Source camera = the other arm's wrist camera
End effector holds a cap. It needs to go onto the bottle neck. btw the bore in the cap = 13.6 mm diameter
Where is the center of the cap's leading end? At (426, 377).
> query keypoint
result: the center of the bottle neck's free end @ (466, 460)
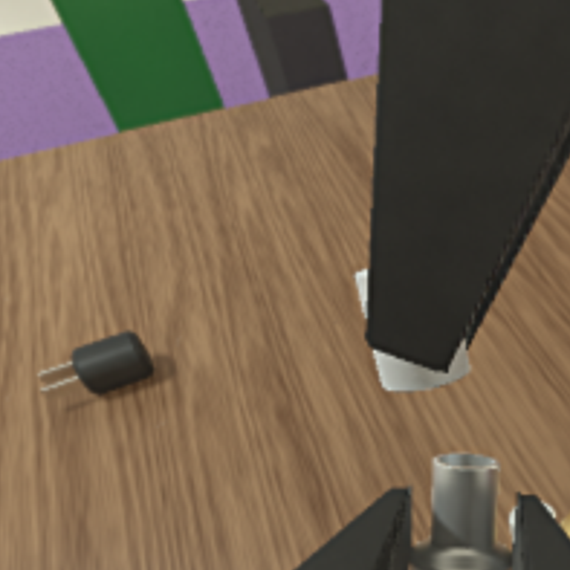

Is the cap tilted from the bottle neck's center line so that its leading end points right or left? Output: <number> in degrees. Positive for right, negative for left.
+14
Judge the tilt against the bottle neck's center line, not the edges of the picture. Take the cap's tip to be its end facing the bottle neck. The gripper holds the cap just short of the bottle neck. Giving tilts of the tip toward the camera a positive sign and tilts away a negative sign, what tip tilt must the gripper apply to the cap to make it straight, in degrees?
+9°
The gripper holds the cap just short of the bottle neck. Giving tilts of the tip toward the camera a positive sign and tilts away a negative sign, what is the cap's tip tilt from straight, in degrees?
-9°
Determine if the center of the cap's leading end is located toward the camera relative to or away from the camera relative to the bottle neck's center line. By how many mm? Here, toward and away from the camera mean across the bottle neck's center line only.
Unclear from this view: probably between 4.0 mm away and 14.0 mm away. A closer look or another angle would help.
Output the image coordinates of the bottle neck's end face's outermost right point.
(500, 462)
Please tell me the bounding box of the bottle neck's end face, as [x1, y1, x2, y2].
[432, 452, 500, 468]
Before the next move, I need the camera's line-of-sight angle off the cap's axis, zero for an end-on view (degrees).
75 degrees
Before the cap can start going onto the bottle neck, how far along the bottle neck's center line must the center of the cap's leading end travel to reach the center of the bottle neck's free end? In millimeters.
14.3 mm
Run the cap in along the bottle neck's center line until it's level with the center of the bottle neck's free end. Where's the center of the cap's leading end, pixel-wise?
(424, 452)
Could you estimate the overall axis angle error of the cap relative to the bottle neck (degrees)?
16 degrees
